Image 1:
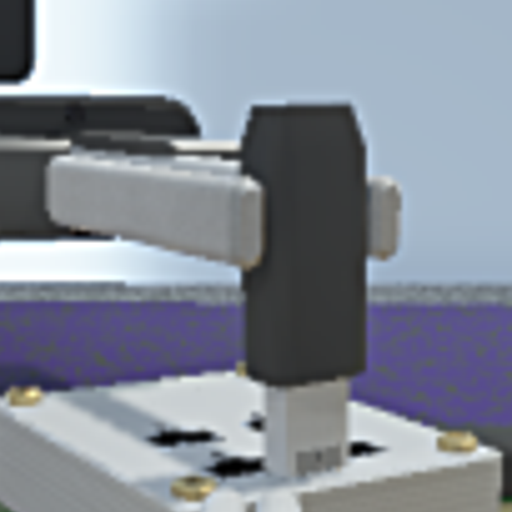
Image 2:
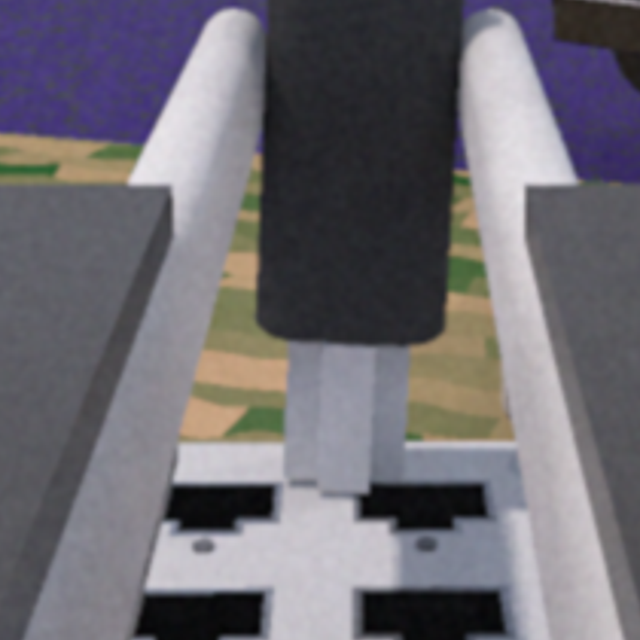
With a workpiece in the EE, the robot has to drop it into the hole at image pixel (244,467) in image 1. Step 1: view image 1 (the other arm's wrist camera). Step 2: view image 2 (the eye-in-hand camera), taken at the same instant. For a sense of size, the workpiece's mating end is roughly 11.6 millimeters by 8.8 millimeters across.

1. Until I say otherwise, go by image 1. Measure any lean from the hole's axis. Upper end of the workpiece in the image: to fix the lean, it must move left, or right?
right

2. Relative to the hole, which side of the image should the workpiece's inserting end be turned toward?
Left

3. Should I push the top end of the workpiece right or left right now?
Right

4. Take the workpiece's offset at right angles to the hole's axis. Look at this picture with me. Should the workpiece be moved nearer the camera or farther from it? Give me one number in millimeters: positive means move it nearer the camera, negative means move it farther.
-1 mm

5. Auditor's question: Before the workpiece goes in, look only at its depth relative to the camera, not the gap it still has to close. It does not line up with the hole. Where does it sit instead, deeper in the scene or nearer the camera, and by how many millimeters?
Nearer the camera, 1 mm

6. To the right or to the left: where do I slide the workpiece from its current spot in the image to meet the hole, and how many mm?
To the left, 10 mm
